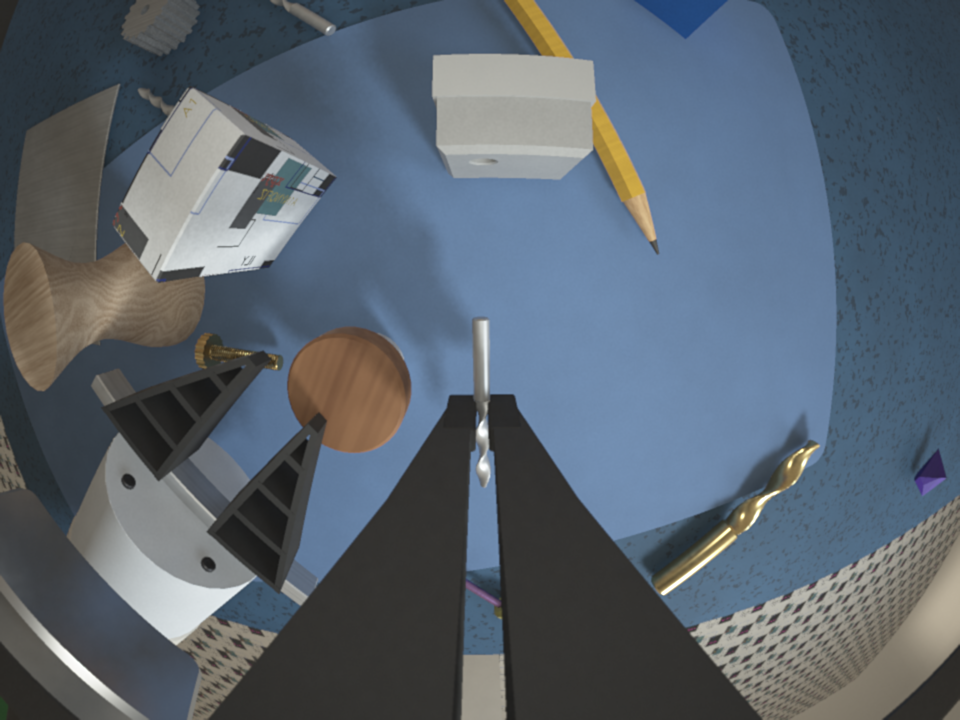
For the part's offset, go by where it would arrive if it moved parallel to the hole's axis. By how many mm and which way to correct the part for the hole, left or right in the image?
1.0 mm right
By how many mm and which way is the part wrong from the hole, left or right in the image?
1.0 mm left
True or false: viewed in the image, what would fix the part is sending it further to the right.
True
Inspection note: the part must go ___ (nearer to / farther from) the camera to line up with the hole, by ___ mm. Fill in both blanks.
Nearer to, 3.6 mm
